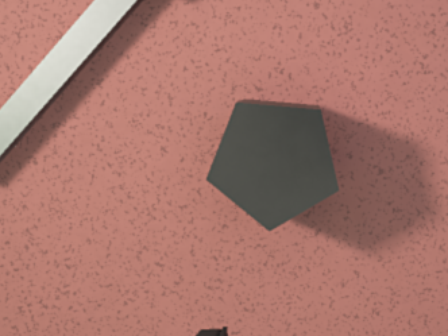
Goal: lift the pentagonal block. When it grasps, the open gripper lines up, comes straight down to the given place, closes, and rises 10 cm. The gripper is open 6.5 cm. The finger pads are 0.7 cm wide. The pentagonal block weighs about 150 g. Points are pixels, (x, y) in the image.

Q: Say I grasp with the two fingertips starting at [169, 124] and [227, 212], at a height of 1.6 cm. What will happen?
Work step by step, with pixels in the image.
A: Way in: clear.
Between the pads: nothing. They close 0.4 cm to the side of it.
Answer: The fingers miss it, and close on air.
